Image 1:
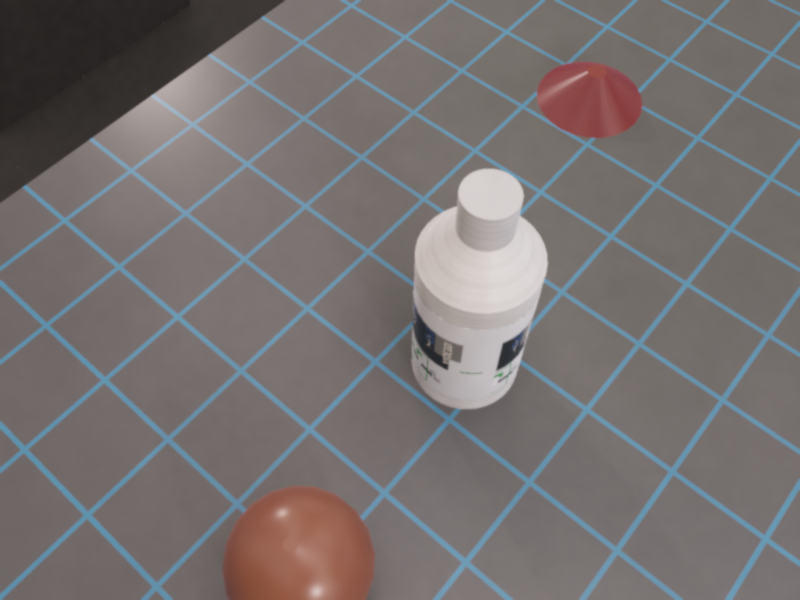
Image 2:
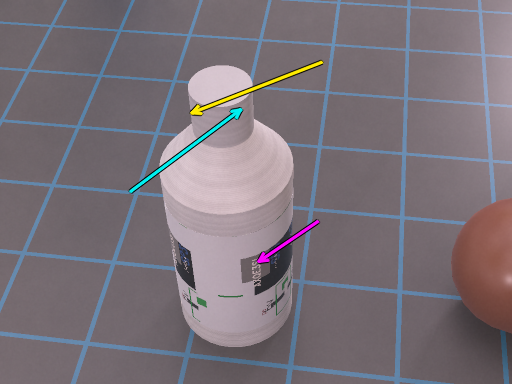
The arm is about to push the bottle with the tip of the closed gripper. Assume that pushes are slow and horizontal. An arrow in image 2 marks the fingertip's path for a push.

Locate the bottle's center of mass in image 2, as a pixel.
[231, 226]

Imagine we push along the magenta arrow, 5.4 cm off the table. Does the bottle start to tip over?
No
